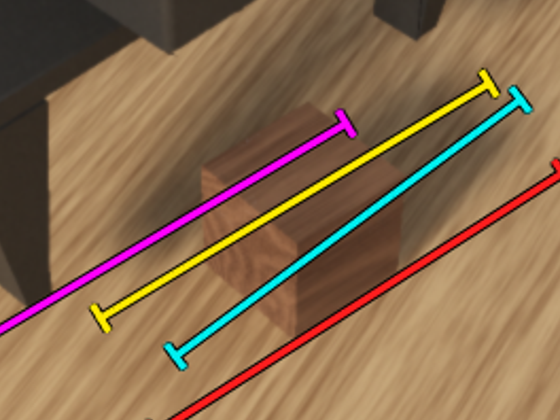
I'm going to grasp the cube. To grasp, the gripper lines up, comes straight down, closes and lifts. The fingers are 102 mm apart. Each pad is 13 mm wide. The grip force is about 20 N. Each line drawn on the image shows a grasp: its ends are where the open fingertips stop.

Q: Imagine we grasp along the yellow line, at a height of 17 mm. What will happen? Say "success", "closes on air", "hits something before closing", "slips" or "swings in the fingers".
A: success
